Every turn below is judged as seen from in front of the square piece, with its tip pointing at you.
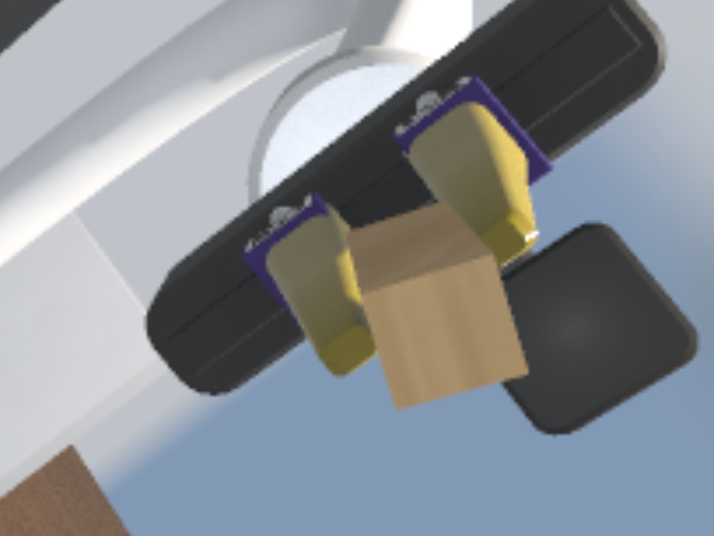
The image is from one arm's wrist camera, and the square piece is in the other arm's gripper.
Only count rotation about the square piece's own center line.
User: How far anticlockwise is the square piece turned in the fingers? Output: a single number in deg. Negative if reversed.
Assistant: -21
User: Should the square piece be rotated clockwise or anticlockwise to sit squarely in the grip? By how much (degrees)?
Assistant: 21 deg anticlockwise
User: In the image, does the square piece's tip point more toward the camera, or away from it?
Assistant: Toward
